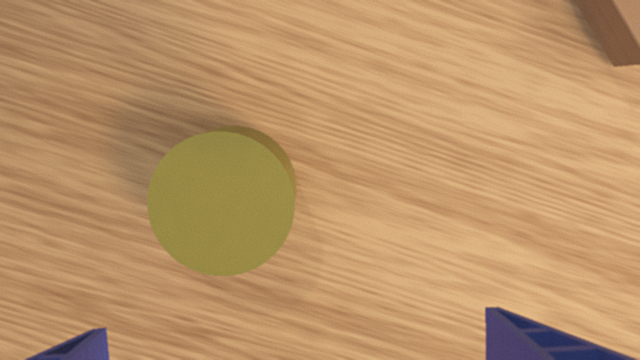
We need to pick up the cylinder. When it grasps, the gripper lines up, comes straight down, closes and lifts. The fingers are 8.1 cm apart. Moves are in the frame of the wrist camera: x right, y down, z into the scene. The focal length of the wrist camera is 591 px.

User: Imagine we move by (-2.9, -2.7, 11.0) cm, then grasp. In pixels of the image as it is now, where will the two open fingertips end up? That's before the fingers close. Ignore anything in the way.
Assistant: (135, 211) and (336, 201)

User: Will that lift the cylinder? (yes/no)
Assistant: yes

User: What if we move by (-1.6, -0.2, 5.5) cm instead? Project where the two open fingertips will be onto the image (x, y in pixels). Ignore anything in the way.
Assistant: (121, 300) and (382, 286)

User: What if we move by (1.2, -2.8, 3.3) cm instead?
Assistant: (196, 222) and (493, 207)

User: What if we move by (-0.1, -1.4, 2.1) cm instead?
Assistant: (137, 281) and (459, 263)

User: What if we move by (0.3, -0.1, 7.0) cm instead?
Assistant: (195, 294) and (437, 281)

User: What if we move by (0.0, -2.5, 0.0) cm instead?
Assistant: (110, 248) and (485, 229)

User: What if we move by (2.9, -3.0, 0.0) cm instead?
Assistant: (245, 223) and (620, 204)
